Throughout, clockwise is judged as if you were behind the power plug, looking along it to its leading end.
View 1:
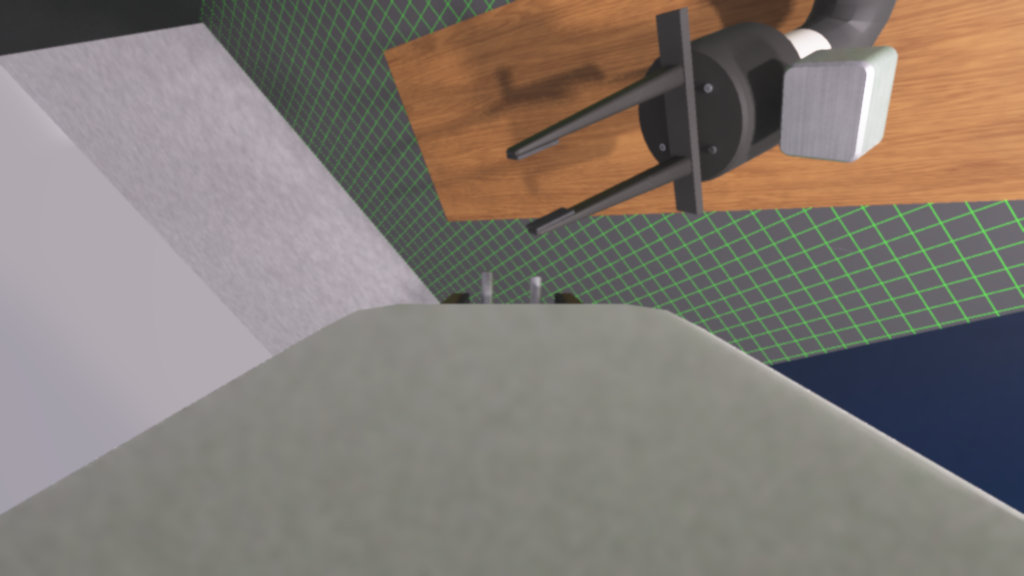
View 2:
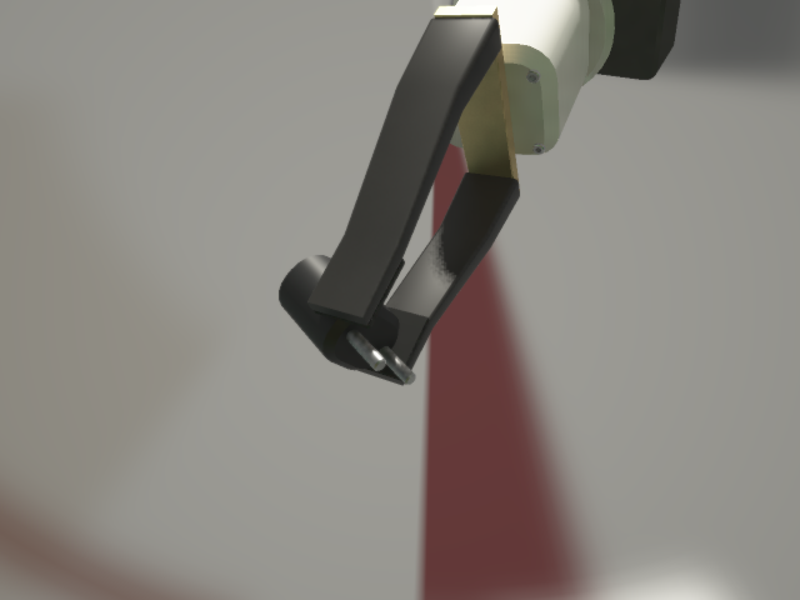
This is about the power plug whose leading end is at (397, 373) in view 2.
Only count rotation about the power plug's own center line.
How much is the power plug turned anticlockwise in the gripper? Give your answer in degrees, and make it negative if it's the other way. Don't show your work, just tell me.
-17.2

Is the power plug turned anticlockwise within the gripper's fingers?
No
